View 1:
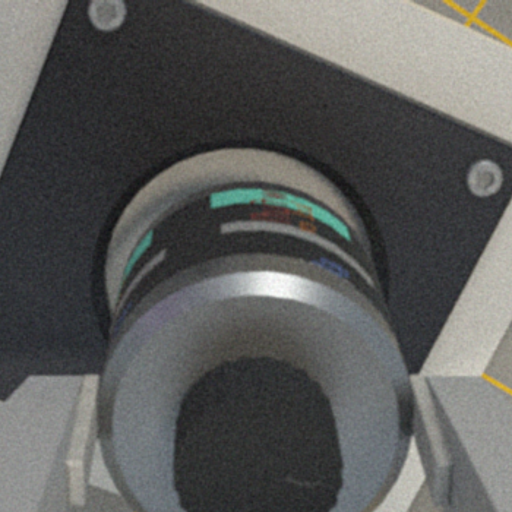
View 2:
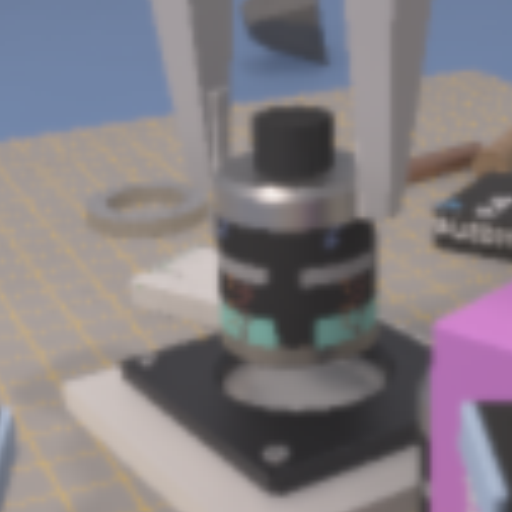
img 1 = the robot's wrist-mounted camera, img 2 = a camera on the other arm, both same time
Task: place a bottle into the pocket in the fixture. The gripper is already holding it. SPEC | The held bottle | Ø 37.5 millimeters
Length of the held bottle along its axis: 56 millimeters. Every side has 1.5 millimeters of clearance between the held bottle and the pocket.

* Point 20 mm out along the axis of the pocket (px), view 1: (242, 333)
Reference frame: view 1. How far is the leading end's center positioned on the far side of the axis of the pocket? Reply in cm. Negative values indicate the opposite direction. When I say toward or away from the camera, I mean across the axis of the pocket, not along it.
0.05
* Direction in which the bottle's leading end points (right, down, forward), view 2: [0.02, 0.95, 0.32]
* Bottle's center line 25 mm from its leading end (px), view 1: (252, 368)
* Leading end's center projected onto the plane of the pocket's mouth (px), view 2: (300, 364)
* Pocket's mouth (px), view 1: (240, 286)
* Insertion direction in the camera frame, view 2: [0.03, 0.95, 0.32]
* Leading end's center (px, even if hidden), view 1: (248, 303)
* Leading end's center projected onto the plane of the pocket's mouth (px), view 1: (247, 288)
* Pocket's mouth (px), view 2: (303, 366)
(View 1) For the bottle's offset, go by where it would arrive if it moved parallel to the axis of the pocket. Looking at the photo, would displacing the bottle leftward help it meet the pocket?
Yes
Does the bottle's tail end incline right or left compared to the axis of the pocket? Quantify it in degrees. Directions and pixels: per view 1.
0°
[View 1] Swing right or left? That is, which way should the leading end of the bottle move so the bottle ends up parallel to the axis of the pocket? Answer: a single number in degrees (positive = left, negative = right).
0
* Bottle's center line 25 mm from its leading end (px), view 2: (296, 243)
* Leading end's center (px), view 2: (299, 340)
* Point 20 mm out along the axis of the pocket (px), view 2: (300, 290)
